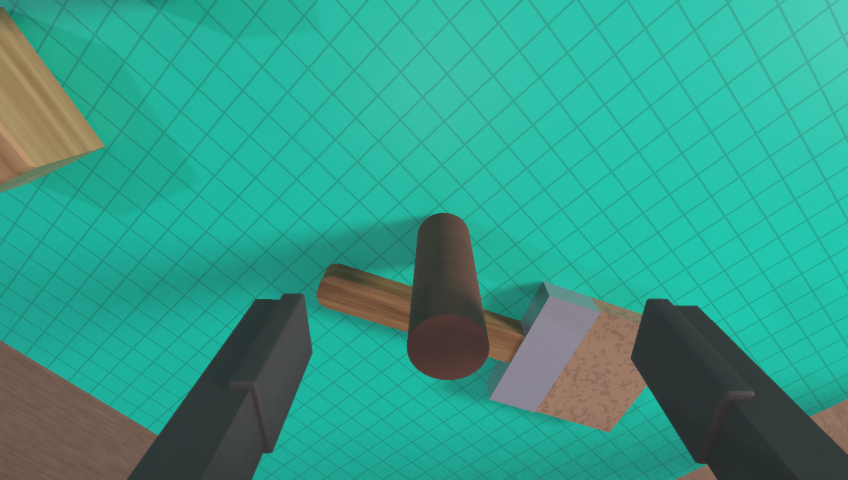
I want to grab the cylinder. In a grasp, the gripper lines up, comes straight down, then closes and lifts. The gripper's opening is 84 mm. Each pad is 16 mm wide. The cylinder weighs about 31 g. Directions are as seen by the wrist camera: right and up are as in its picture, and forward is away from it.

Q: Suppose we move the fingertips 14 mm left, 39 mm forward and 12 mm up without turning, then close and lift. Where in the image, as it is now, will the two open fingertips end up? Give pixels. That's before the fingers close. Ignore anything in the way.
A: (300, 266) and (538, 269)

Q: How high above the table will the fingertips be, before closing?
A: 45 mm

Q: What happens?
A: It's held firmly, and lifts cleanly.
